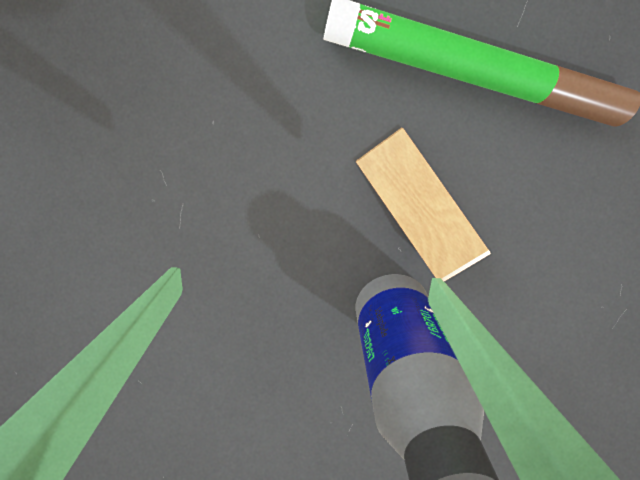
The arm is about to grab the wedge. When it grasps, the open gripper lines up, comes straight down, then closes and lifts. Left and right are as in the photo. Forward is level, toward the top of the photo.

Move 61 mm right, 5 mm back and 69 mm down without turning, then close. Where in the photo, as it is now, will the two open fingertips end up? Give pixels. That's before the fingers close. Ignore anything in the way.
[350, 219] and [508, 226]

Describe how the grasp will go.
It's held firmly, and lifts cleanly.

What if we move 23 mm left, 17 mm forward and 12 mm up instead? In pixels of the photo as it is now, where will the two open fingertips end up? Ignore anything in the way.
[75, 247] and [370, 259]

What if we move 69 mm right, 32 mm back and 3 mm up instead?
[387, 359] and [612, 366]
